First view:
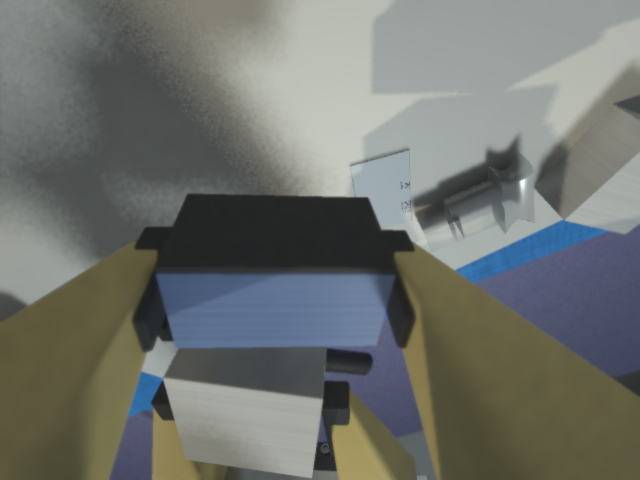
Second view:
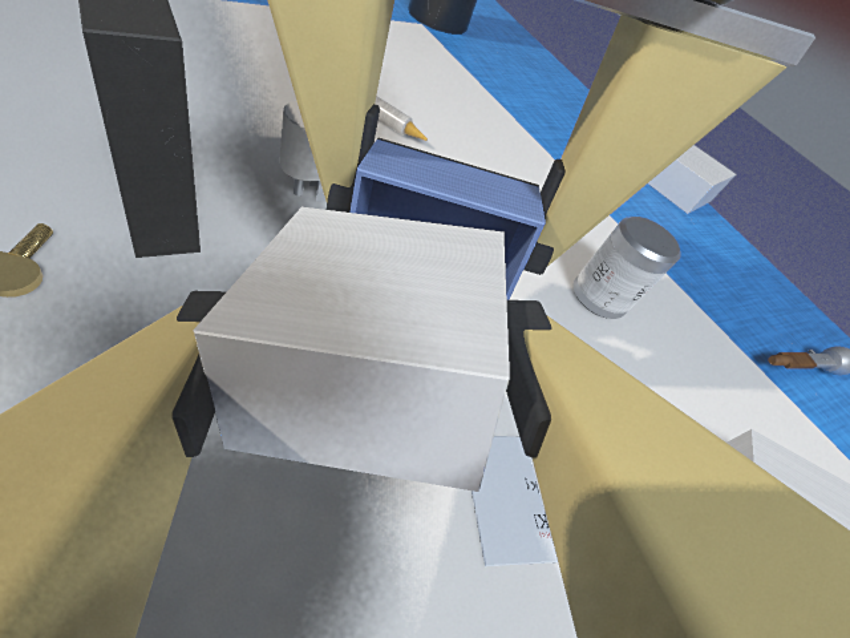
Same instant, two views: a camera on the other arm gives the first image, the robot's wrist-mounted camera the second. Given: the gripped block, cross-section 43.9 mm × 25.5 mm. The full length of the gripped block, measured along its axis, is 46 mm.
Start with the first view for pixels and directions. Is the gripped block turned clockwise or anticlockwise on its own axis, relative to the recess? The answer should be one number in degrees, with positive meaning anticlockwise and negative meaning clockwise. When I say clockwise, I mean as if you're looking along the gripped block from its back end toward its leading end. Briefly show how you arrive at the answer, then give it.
Across its leading end, its midline runs from (181, 340) to (326, 359)
Matched to the recess, that would run from (177, 350) to (325, 349)
So it's rolled about 10° anticlockwise
=> 10

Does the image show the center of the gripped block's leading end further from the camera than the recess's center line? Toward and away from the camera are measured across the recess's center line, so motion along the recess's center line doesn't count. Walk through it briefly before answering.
The first view: leading end at (253, 350), recess at (278, 303)
The second view: leading end at (397, 270), recess at (435, 247)
Let g be the gap along the axis, d the offset away from the first view's camera, and s the offset to the right in the first view
s ≈ -7.6 mm
In the first view it looks 13.8 mm out along the axis: 0.7 g - 0.72 d - 0.04 s = 13.8
In the second view it looks 6.9 mm out along the axis: 0.49 g + 0.87 d + 0.11 s = 6.9
Solving: g = 18.0 mm, d = -1.2 mm
=> No

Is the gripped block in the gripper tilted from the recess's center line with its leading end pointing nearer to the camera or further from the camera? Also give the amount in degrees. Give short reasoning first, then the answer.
Leading end at (253, 350)
30 mm back along its center line: (255, 407)
If it were straight, that would be at (256, 403)
The difference has a component of 3.5 px nearer to the camera
At about 2.75 px/mm, that's 3.5 / 2.75 = 1.3 mm
Its back end leans asin(1.3 / 30) = 2° that way, so its leading end points further from the camera
=> 2° further
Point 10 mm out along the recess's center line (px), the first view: (278, 327)
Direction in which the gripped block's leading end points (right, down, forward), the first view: [0.06, -0.83, -0.56]
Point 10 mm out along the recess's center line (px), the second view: (431, 267)
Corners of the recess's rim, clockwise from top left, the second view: (361, 175), (537, 227), (499, 309), (346, 265)
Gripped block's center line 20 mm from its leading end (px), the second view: (381, 320)
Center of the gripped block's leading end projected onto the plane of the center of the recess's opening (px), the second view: (409, 234)
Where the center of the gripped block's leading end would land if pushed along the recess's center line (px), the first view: (250, 307)

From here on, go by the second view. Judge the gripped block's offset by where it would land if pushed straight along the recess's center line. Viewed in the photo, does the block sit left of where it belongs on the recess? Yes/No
Yes

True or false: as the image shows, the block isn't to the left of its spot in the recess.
False
